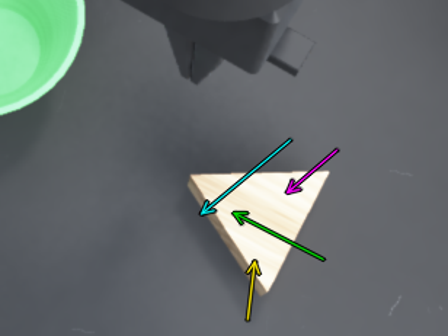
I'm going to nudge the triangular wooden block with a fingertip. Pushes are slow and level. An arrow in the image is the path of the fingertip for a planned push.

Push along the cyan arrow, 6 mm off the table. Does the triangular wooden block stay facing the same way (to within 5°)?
No
